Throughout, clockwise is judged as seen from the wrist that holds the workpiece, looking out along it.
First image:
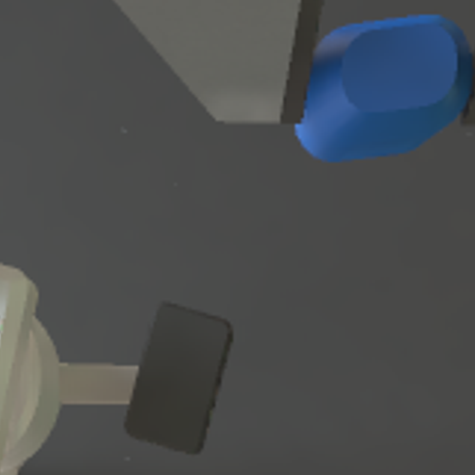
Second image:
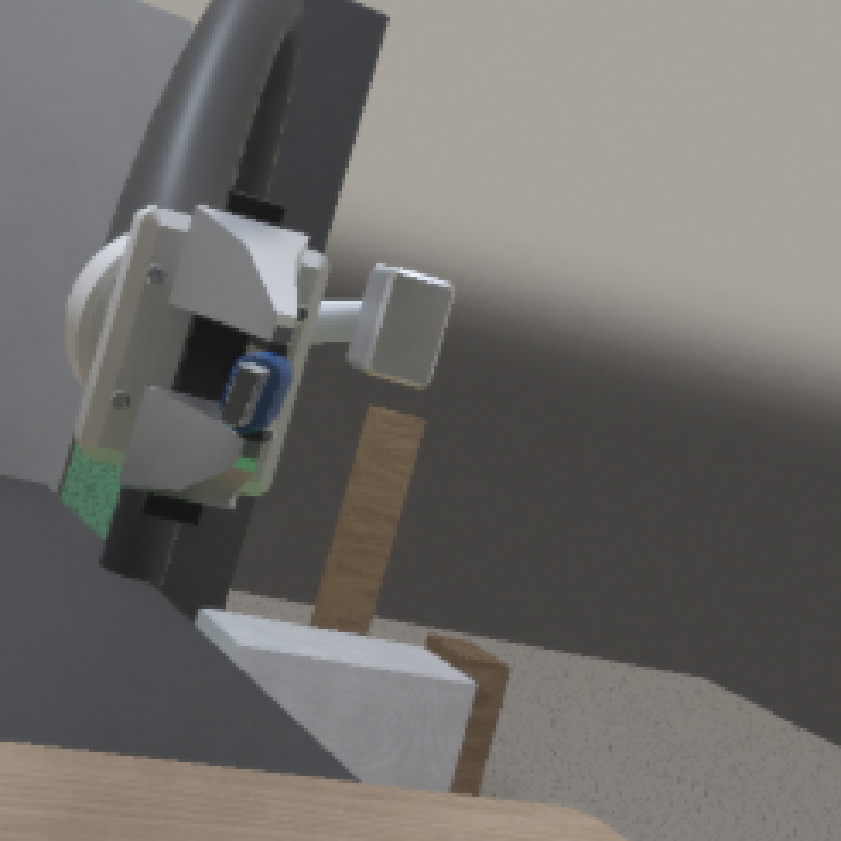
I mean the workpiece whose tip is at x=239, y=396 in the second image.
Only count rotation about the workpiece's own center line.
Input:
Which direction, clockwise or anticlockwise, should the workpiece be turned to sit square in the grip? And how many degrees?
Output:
7° clockwise
